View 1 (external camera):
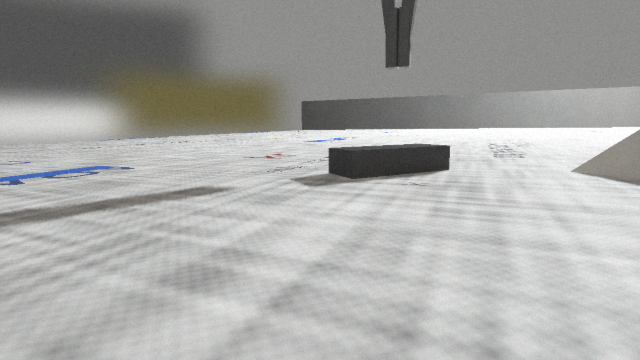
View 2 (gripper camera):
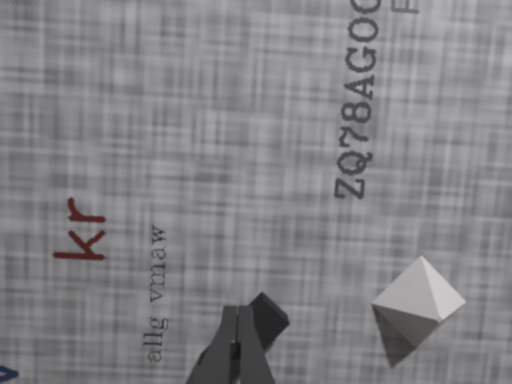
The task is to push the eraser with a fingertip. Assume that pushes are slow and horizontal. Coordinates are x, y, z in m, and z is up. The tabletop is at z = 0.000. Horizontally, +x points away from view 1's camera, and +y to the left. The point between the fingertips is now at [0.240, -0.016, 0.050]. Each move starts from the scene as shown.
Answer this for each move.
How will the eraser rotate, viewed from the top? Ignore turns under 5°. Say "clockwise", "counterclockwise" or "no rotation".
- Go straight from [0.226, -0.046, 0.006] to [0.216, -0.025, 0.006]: no rotation
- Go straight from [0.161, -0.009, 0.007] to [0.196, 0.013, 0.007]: clockwise
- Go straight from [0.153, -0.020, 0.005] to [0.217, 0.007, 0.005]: clockwise
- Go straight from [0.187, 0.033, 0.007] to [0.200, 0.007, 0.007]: no rotation
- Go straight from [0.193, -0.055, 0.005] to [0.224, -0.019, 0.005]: counterclockwise
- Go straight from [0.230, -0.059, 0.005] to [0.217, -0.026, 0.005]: no rotation
